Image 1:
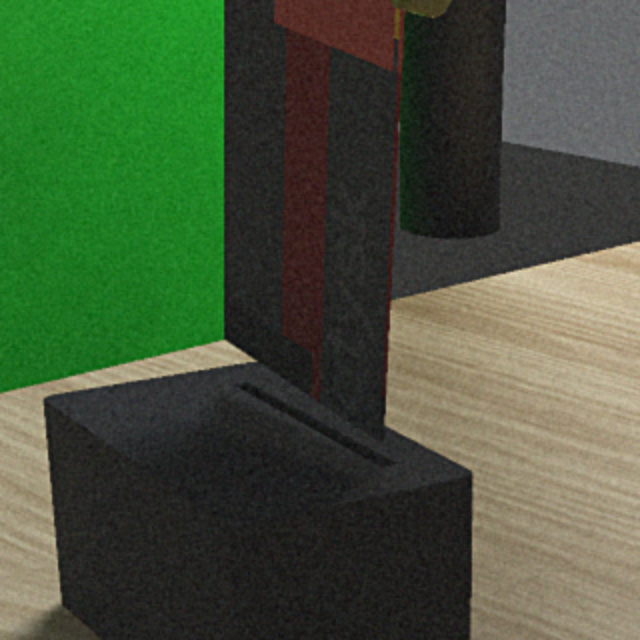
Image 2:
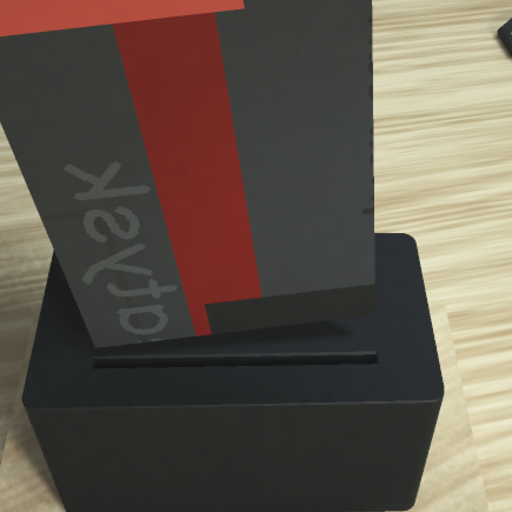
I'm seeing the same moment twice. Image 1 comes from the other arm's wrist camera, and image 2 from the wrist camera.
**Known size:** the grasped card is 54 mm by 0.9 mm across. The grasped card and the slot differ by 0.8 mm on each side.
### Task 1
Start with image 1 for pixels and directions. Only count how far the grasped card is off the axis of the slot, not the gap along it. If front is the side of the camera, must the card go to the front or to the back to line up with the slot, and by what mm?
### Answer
To the back, 0.8 mm.

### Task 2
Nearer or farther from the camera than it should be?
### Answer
nearer

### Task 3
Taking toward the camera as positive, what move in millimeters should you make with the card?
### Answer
-0.8 mm

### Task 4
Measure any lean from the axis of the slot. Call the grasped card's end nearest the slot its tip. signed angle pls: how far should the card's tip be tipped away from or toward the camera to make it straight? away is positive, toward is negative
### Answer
-5°

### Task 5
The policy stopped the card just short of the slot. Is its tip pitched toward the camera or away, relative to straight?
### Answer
Its tip is pitched away from the camera.

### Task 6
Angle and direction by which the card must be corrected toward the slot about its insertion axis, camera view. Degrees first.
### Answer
3° clockwise

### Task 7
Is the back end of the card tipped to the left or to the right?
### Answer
right

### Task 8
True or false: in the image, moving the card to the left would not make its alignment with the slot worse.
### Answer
False
